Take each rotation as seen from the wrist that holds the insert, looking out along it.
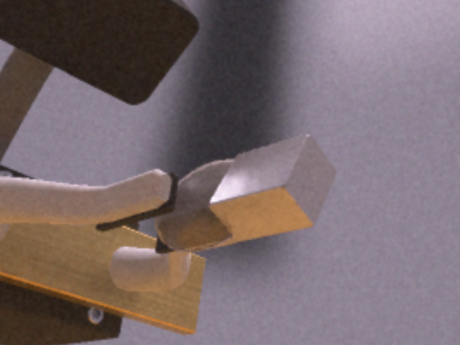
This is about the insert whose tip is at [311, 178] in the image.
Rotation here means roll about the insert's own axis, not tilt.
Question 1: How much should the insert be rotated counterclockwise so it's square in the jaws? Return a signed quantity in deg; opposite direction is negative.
-24
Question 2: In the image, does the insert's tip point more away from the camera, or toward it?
Toward
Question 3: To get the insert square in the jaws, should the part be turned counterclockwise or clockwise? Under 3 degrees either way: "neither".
Clockwise
